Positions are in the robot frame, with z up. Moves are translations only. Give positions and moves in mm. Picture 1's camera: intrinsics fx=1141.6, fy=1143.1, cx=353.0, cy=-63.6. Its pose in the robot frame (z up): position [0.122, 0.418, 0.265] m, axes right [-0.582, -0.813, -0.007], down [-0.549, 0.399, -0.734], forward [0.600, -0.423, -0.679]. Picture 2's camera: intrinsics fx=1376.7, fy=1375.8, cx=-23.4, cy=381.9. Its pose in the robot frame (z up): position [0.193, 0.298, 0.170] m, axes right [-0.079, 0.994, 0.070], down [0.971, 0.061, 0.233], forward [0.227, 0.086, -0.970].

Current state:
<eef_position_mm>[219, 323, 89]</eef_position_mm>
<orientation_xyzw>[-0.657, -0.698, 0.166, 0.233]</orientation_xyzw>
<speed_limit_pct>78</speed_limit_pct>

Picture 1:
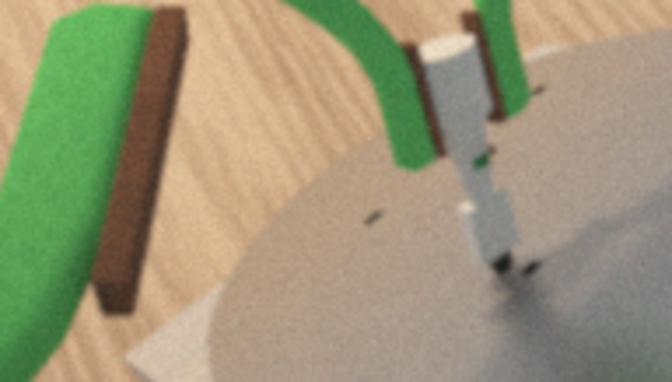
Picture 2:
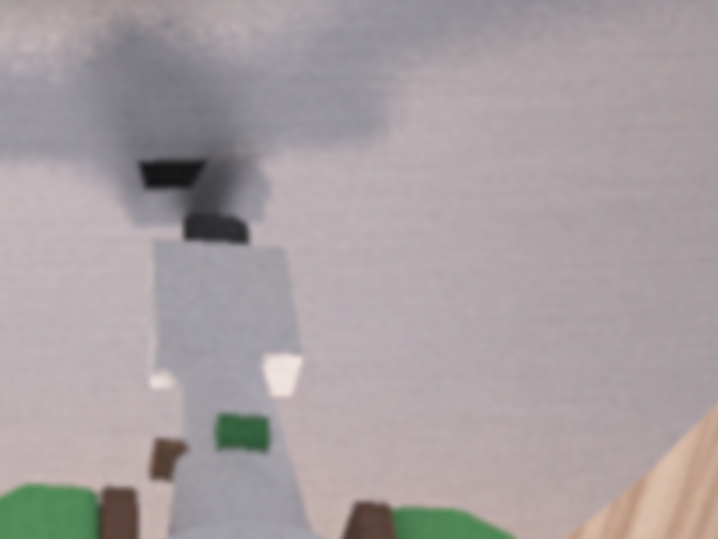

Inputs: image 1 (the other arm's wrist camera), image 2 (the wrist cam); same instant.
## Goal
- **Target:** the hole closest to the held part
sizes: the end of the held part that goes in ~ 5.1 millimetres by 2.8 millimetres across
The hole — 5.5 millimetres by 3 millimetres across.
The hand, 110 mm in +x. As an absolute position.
[329, 323, 89]
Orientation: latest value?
[-0.657, -0.698, 0.166, 0.233]
